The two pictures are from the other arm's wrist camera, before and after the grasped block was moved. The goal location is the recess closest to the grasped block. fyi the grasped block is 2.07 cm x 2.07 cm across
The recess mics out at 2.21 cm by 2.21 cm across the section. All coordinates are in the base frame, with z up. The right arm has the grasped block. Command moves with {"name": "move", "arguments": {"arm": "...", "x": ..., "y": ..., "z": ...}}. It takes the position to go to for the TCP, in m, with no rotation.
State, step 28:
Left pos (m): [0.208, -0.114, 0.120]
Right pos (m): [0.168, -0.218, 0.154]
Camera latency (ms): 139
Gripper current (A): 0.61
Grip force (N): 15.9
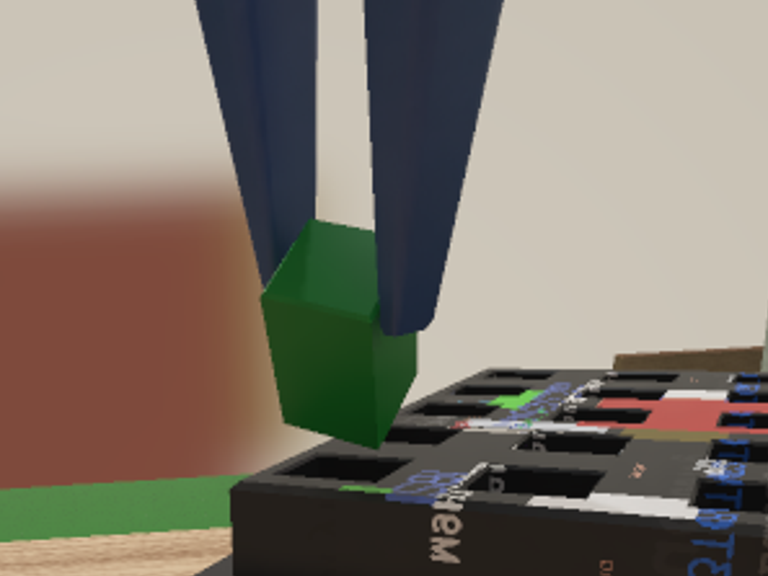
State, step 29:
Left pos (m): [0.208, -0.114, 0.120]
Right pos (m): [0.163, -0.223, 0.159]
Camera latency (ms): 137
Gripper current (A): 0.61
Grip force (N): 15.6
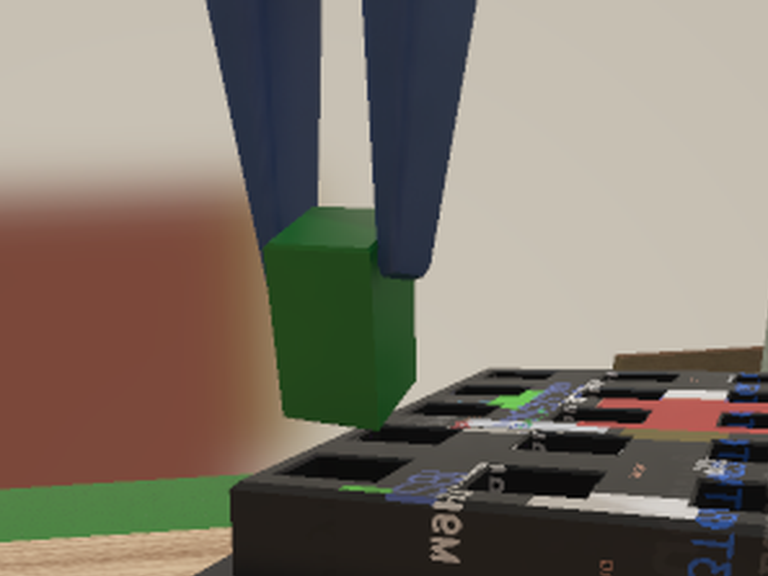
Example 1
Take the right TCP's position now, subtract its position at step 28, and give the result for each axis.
[-0.005, -0.005, 0.005]
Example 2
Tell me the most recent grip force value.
15.6 N
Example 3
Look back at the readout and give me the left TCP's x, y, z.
[0.208, -0.114, 0.120]
